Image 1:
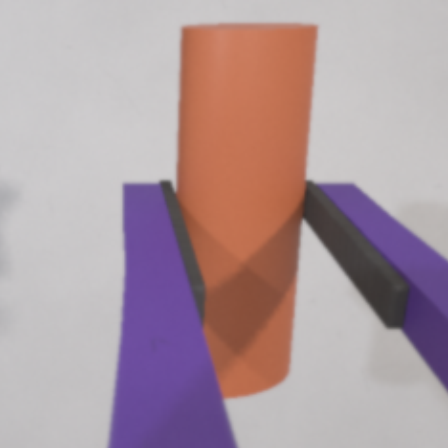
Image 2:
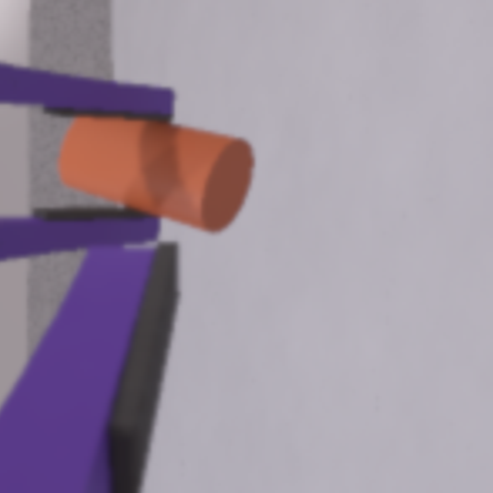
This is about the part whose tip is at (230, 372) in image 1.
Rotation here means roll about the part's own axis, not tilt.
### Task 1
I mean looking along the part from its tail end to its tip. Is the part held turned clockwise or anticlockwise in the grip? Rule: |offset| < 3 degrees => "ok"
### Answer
Anticlockwise

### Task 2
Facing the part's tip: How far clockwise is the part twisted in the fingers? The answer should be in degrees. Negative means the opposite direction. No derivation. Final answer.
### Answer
18

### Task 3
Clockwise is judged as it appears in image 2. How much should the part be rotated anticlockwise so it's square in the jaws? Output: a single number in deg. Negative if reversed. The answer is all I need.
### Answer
18

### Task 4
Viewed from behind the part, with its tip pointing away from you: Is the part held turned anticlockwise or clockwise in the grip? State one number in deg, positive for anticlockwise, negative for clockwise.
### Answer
18
